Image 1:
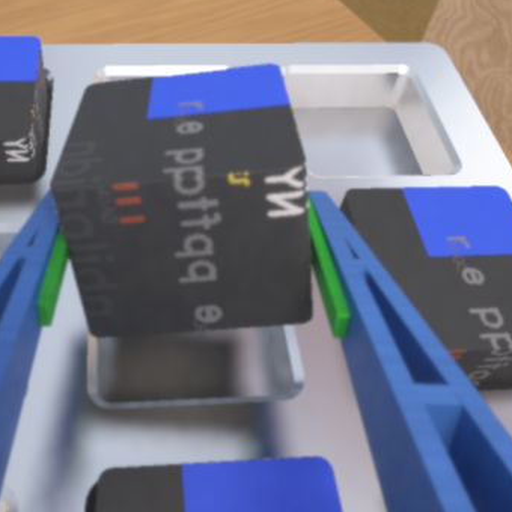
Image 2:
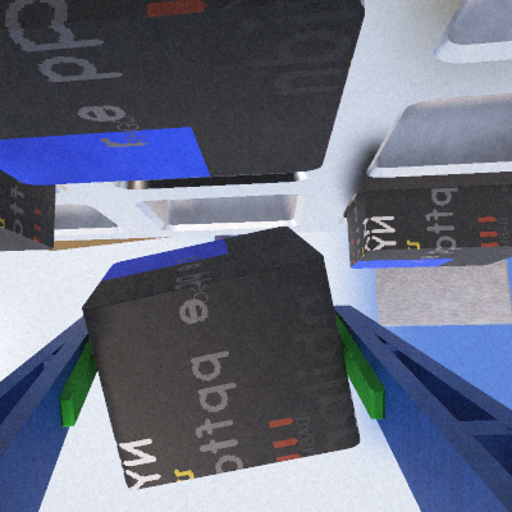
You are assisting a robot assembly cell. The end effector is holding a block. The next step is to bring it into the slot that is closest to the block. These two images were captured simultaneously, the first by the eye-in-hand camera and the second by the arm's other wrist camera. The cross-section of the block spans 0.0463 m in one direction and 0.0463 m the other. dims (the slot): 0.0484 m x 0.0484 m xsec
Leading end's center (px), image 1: [199, 256]
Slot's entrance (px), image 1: [189, 301]
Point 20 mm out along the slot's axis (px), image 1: [195, 261]
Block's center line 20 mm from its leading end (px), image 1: [188, 184]
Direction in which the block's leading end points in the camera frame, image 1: [0.14, 0.88, 0.46]
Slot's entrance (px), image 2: [200, 157]
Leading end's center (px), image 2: [199, 260]
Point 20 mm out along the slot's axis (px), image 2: [201, 242]
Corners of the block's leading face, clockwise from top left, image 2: [113, 262], [286, 224], [326, 257], [78, 310]
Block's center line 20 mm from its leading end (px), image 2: [219, 346]
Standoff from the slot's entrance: 24.2 mm
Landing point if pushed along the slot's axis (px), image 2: [198, 156]
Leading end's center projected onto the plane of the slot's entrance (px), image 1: [191, 305]

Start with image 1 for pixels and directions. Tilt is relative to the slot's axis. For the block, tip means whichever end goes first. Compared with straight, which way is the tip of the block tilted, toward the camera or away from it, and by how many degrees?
Toward the camera, 17°

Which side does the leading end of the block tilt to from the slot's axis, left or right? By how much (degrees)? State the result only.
14° right

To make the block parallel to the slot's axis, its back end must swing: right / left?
Right

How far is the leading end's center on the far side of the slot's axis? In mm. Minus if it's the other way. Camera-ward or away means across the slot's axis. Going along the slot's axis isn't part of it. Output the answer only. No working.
-1.1

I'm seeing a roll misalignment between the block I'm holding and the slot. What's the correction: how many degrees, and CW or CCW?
5° CCW

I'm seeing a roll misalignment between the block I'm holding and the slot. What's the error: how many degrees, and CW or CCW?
5° CW
